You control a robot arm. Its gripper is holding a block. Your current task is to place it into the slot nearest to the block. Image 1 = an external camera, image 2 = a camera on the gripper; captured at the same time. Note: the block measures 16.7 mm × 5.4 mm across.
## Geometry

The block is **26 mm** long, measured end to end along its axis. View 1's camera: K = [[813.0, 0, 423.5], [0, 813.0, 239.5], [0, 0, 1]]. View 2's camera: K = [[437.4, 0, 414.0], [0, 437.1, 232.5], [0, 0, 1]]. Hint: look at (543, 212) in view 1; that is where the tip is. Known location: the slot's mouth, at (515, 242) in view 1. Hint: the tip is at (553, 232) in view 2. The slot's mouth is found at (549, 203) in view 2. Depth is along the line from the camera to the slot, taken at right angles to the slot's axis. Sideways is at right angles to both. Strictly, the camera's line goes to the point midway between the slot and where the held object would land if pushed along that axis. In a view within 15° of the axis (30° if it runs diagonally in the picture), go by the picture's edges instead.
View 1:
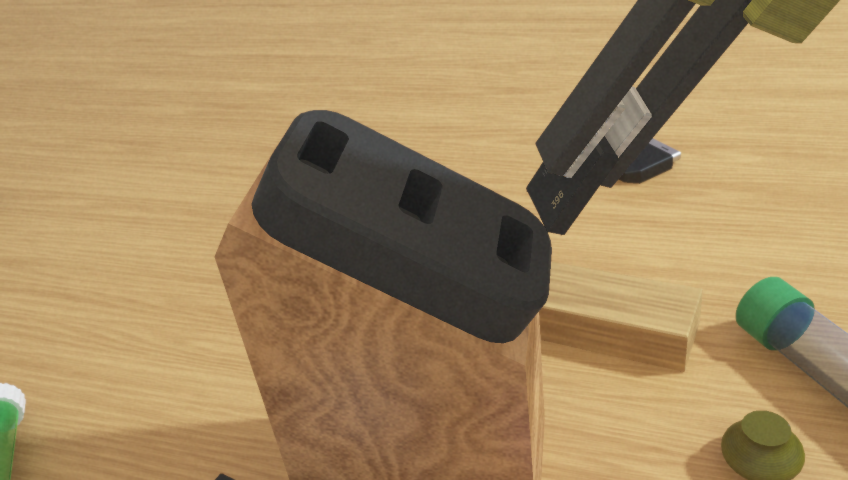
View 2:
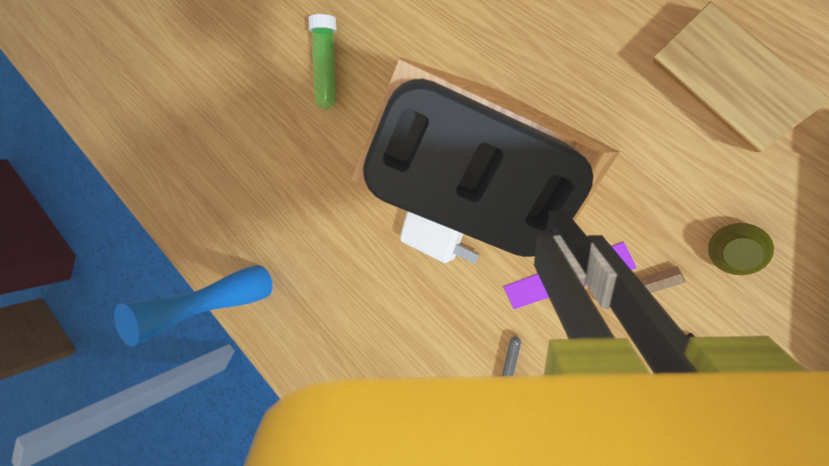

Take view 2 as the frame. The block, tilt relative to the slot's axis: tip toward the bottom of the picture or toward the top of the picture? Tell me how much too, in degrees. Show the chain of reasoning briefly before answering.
Tip at (553, 232)
10 mm back along its center line: (562, 245)
If it were straight, that would be at (562, 246)
The difference has a component of 1.0 px toward the top of the picture
At about 2.85 px/mm, that's 1.0 / 2.85 = 0.4 mm
Its rear end leans asin(0.4 / 10) = 2° that way, so its tip points toward the bottom of the picture
Answer: 2° down

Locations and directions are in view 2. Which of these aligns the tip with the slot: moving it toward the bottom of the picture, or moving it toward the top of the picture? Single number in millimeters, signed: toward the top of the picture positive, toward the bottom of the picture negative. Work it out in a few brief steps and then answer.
Tip at (553, 232), slot at (549, 203)
Gap along the axis ≈ 15.3 mm
Pushed straight in, it lands at (542, 214)
Its miss has a component of 11.2 px toward the bottom of the picture
Scale that way ≈ 2.55 px/mm
Offset = 11.2 / 2.55 = 4.4 mm
Answer: 4.4

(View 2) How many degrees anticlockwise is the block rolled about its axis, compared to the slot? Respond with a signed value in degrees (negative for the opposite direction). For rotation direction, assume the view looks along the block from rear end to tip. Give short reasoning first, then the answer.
Across its tip, its midline runs from (546, 232) to (561, 232)
Matched to the slot, that would run from (547, 230) to (560, 235)
So it's rolled about 25° anticlockwise
Answer: 25

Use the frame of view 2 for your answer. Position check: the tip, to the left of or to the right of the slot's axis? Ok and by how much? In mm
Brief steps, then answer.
Tip at (553, 232), slot at (549, 203)
Gap along the axis ≈ 15.3 mm
Pushed straight in, it lands at (542, 214)
Its miss has a component of 5.5 px to the left
Scale that way ≈ 2.73 px/mm
Offset = 5.5 / 2.73 = 2.0 mm
Answer: 2.0 mm left
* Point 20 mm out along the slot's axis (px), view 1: (554, 189)
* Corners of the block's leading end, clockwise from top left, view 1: (525, 190), (540, 193), (562, 235), (546, 233)
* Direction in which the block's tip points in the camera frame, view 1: [-0.41, 0.71, 0.57]
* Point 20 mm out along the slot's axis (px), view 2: (566, 226)
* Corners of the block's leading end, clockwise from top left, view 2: (549, 210), (563, 210), (558, 253), (544, 253)
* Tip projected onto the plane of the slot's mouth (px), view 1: (513, 253)
